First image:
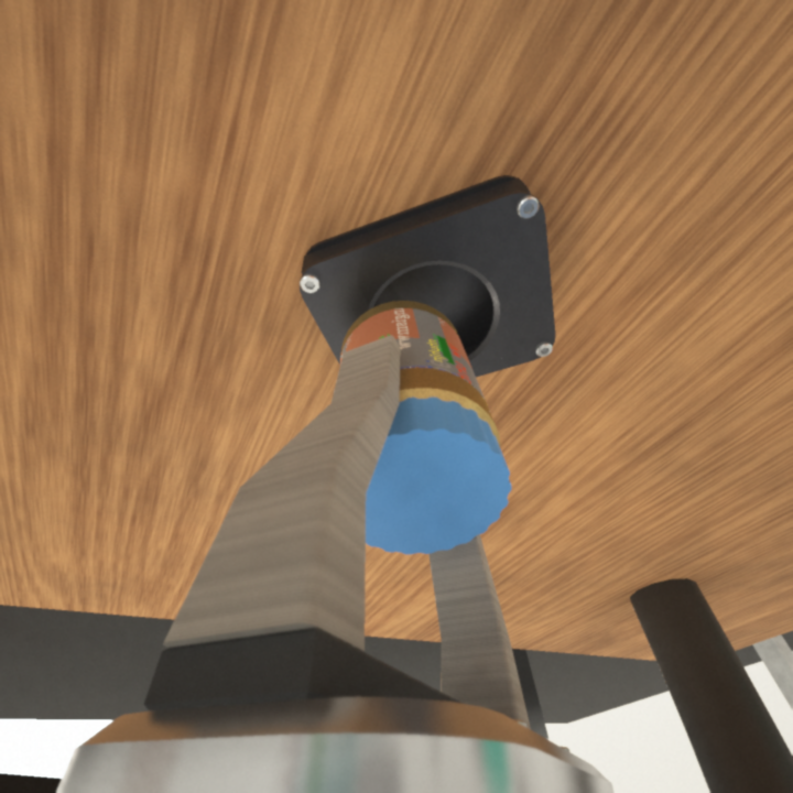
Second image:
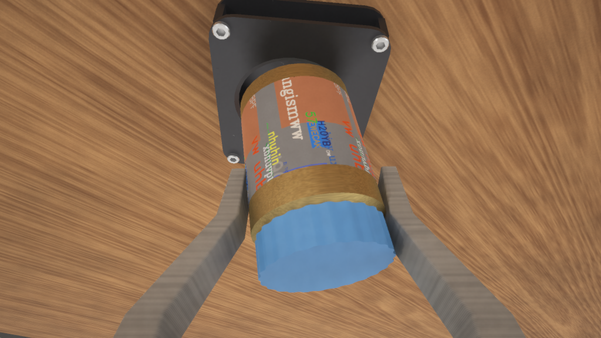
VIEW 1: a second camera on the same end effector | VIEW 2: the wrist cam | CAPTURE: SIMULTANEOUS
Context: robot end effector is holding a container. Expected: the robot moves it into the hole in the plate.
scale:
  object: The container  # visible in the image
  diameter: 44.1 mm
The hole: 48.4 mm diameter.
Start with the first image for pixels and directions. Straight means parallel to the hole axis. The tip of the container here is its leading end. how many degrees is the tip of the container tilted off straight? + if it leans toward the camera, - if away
-10°
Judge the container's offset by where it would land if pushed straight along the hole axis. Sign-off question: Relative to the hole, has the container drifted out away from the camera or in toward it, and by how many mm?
Out away from the camera, 1 mm
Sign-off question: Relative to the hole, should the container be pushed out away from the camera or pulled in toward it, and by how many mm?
In toward the camera, 1 mm
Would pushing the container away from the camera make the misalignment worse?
Yes
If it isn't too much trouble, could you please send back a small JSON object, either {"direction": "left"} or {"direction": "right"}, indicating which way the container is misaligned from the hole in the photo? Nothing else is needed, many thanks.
{"direction": "left"}
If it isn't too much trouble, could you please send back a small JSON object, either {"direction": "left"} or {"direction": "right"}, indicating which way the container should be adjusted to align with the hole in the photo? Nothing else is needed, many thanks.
{"direction": "right"}
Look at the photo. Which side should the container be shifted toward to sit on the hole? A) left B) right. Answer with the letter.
B
